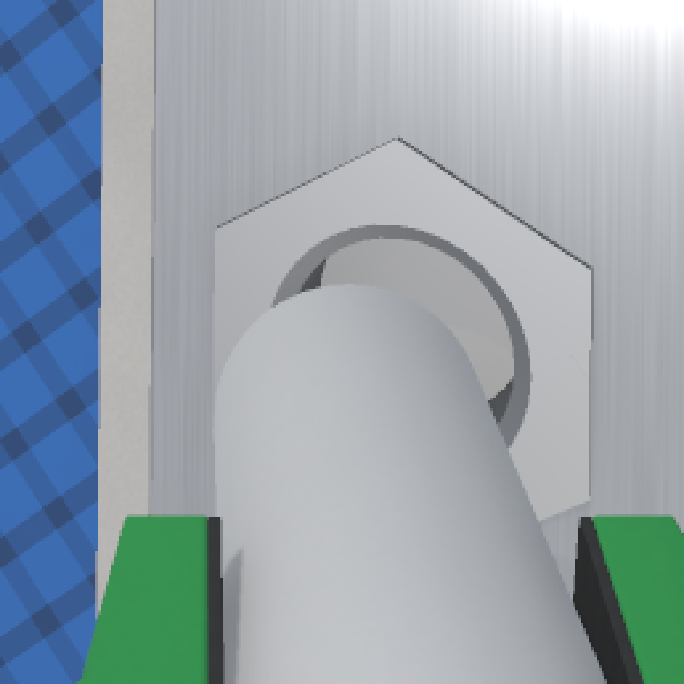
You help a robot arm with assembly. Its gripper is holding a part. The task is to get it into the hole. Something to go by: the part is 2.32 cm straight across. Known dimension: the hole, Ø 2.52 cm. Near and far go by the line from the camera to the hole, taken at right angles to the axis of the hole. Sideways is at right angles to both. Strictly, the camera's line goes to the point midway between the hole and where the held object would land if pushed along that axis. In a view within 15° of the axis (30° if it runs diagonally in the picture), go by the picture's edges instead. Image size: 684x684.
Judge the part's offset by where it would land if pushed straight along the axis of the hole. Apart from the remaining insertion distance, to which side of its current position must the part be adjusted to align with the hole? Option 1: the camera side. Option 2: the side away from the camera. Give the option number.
2
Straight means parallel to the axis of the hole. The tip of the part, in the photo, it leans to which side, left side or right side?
left
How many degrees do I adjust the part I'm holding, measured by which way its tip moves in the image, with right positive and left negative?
16.7°
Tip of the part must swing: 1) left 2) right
2
